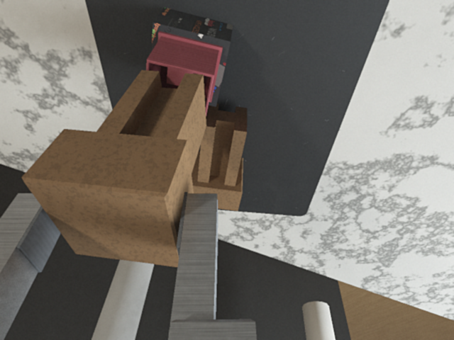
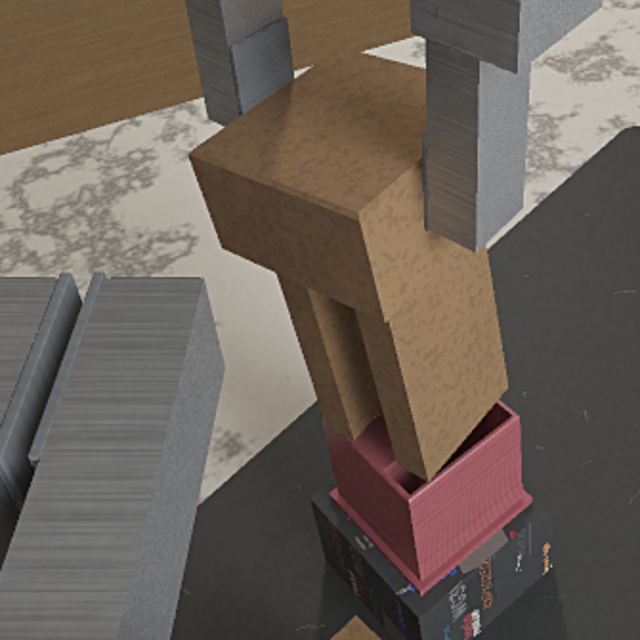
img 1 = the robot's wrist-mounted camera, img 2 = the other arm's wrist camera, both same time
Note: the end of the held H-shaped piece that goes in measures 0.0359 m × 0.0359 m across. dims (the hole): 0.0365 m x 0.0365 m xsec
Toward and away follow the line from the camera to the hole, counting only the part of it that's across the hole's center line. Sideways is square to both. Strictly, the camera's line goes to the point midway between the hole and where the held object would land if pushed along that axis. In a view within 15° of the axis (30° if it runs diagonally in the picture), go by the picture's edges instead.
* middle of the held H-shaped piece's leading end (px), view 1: (175, 99)
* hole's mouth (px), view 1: (177, 97)
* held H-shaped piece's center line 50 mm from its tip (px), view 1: (149, 154)
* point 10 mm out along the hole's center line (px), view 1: (174, 105)
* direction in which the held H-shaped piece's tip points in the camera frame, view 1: [0.13, -0.69, 0.71]
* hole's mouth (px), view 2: (419, 414)
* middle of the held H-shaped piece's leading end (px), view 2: (417, 405)
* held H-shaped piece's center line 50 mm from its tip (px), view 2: (384, 269)
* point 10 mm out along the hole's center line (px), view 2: (416, 390)
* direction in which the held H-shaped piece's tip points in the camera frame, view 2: [0.14, 0.80, 0.59]
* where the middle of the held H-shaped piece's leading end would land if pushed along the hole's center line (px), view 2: (418, 413)
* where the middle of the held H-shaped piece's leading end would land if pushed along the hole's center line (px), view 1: (176, 96)
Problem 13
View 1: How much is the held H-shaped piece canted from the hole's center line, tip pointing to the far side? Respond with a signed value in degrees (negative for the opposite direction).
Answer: -3
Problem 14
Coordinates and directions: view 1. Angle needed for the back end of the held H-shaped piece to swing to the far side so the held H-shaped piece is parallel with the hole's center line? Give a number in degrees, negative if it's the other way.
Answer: -3
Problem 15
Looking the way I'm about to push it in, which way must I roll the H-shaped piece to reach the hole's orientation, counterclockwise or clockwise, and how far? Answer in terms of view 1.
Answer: Clockwise, 12°.
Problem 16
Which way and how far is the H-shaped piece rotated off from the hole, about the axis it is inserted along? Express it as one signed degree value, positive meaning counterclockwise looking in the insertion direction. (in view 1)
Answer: +12°
